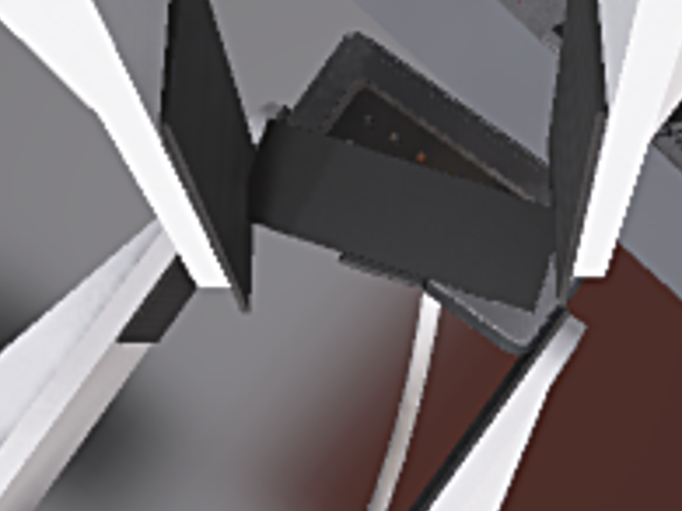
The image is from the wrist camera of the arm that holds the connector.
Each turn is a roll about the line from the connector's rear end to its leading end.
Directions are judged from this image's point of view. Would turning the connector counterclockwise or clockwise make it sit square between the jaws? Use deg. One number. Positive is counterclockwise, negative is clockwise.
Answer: 19
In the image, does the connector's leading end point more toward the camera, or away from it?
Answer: Away
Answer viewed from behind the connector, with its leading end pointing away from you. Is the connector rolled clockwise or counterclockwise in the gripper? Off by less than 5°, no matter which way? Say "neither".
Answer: Clockwise
